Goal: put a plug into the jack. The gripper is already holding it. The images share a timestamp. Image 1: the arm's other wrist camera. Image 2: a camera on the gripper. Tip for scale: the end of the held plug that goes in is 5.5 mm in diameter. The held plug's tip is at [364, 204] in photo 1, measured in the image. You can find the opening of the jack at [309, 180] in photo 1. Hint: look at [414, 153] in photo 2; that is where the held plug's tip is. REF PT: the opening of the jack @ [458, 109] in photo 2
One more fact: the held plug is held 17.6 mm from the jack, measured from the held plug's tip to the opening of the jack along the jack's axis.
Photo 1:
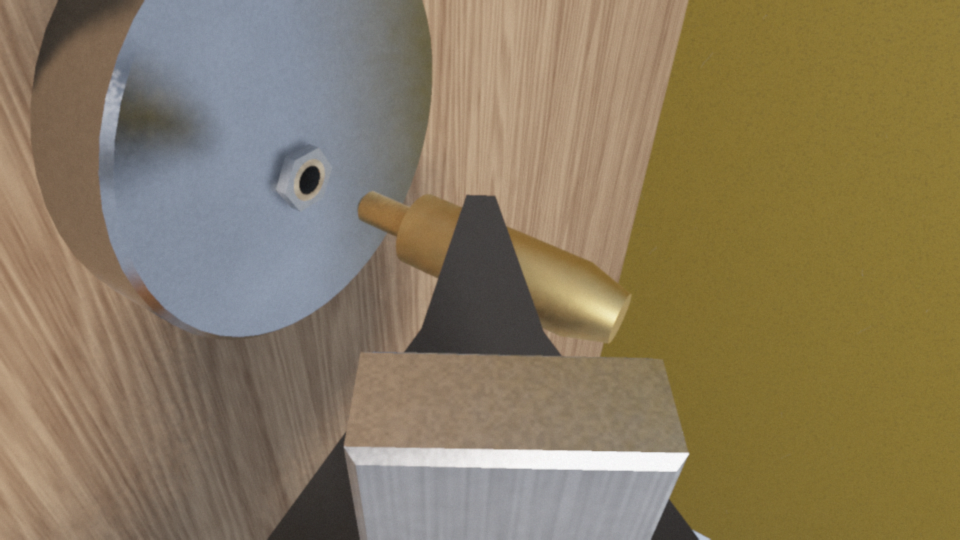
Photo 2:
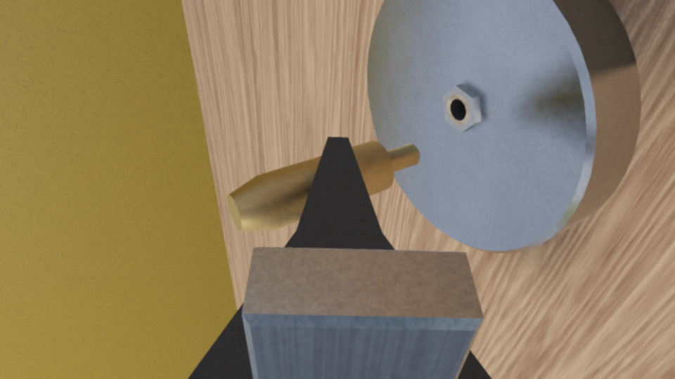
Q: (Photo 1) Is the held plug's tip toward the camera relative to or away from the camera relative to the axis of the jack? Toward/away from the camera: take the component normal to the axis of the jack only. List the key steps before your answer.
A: Photo 1: tip at [364, 204], jack at [309, 180]
Photo 2: tip at [414, 153], jack at [458, 109]
Let g be the gap along the axis, d the offset away from photo 1's camera, and s the offset downward in photo 1
s ≈ 0.3 mm
In photo 1 it looks 9.8 mm out along the axis: 0.79 g + 0.62 d = 9.8
In photo 2 it looks 6.7 mm across the axis (down is positive): -1.0 d - 0.07 s = 6.7
Solving: g = 17.7 mm, d = -6.7 mm
So: Toward
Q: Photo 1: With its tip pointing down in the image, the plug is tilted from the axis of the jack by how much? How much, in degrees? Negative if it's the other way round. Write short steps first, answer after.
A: Tip at [364, 204]
30 mm back along its center line: [519, 273]
If it were straight, that would be at [518, 270]
The difference has a component of 3.2 px down in the image
At about 6.52 px/mm, that's 3.2 / 6.52 = 0.5 mm
Its back end leans asin(0.5 / 30) = 1° that way, so its tip points up in the image
So: -1
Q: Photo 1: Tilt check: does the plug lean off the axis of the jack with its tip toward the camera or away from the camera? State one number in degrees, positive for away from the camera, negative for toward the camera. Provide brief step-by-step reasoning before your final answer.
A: Tip at [364, 204]
30 mm back along its center line: [519, 273]
If it were straight, that would be at [518, 270]
The difference has a component of 1.9 px away from the camera
At about 2.06 px/mm, that's 1.9 / 2.06 = 0.9 mm
Its back end leans asin(0.9 / 30) = 2° that way, so its tip points toward the camera
So: -2
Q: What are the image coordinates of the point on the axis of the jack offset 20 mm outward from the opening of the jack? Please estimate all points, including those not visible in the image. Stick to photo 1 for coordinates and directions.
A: [394, 216]
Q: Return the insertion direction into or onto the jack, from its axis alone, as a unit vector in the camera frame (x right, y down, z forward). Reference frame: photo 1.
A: [-0.85, -0.37, 0.37]
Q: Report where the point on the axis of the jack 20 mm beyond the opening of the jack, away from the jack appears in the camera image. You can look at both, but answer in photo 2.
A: [397, 130]
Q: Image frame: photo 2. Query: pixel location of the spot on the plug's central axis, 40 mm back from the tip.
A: [264, 203]
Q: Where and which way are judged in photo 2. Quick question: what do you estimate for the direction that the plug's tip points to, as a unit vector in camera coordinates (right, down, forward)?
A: [0.86, -0.29, 0.43]
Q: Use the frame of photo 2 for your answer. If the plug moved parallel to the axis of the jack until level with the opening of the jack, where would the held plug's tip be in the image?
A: [467, 133]
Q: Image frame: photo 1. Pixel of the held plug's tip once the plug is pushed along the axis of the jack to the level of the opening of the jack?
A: [286, 172]
